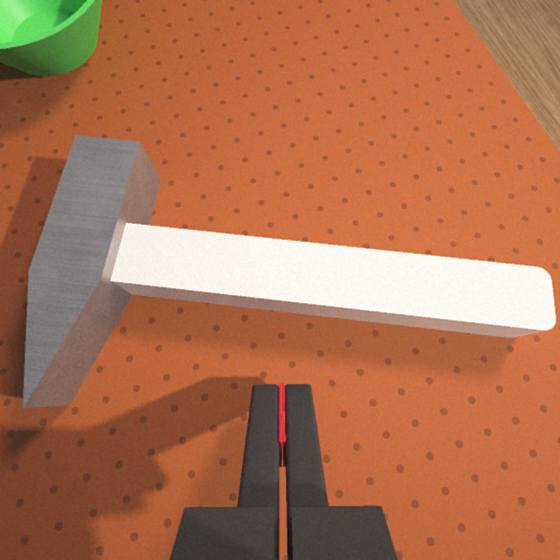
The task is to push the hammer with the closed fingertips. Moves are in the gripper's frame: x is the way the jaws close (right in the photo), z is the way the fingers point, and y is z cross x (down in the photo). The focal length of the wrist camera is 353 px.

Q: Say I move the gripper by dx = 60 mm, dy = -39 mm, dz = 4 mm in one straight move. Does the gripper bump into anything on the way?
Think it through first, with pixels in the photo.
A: Path of the gripper's tip: (281, 394) to (444, 293)
Height above the table: 14 mm to 33 mm
Nothing is in the way.
Answer: No.

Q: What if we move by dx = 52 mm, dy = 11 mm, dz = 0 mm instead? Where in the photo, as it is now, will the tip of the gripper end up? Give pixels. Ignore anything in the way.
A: (413, 417)

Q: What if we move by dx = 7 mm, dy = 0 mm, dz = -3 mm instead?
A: (299, 398)
